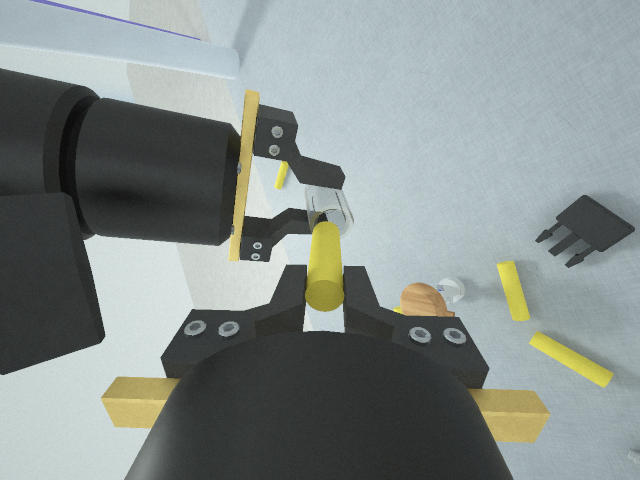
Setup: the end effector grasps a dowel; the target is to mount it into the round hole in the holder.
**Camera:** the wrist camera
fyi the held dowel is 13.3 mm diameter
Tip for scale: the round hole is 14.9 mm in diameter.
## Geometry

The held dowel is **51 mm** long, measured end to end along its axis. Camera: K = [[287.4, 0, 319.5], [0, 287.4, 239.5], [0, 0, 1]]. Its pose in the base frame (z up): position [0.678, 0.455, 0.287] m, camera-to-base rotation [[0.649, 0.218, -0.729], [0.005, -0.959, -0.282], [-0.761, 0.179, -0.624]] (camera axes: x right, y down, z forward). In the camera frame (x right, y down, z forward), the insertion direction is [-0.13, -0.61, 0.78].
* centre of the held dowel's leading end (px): (326, 233)
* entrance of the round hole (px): (331, 224)
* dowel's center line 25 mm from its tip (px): (325, 258)
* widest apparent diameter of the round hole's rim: 30 px
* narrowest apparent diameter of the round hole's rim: 24 px
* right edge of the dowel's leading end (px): (339, 230)
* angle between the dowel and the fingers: 0 deg
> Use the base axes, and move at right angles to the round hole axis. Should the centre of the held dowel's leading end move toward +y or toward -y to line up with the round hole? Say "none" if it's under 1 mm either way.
+y
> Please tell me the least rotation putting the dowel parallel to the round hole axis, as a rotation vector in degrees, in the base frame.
[9, 9, -8]
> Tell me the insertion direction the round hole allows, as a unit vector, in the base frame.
[-0.78, 0.37, -0.50]
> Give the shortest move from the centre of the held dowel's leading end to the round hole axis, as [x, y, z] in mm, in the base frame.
[2.9, 4.0, -1.6]
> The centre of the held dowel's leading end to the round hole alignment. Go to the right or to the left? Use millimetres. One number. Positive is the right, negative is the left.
3.9
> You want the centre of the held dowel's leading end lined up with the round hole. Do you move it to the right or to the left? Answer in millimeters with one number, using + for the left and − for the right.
-3.9
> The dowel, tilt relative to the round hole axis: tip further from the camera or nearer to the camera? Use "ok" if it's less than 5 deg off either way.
further
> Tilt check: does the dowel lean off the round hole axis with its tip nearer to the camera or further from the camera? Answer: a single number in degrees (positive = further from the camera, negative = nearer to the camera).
14
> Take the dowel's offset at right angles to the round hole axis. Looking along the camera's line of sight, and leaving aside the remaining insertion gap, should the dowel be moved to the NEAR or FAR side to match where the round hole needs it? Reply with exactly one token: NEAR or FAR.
NEAR
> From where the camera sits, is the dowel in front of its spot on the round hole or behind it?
behind
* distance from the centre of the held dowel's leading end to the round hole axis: 5.2 mm
